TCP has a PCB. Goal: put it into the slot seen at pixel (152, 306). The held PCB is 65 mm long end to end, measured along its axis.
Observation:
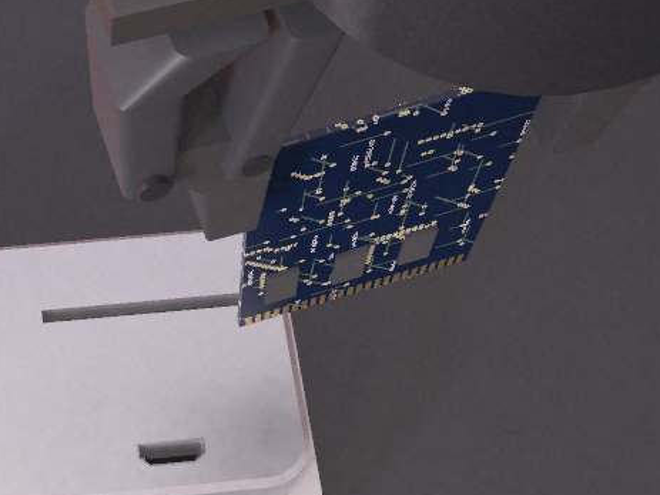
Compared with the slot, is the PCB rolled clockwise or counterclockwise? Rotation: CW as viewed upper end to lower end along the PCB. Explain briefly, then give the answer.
Across its lower end, its midline runs from (240, 323) to (461, 258)
Matched to the slot, that would run from (236, 305) to (467, 275)
So it's rolled about 10° counterclockwise
So: counterclockwise

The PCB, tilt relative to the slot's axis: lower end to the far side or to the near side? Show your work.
Lower end at (351, 290)
50 mm back along its center line: (387, 161)
If it were straight, that would be at (414, 158)
The difference has a component of 8.9 px to the near side
At about 4.98 px/mm, that's 8.9 / 4.98 = 1.8 mm
Its upper end leans asin(1.8 / 50) = 2° that way, so its lower end points to the far side
So: far side

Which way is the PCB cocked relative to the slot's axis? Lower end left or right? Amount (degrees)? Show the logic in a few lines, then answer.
Lower end at (351, 290)
50 mm back along its center line: (387, 161)
If it were straight, that would be at (414, 158)
The difference has a component of 25.1 px left
At about 5.97 px/mm, that's 25.1 / 5.97 = 4.2 mm
Its upper end leans asin(4.2 / 50) = 5° that way, so its lower end points right
So: 5° right
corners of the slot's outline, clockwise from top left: (41, 310), (261, 290), (263, 303), (42, 323)
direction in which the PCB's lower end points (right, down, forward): [0.08, 0.34, 0.94]
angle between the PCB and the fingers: 5°
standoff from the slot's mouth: 23.8 mm
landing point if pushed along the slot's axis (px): (329, 337)
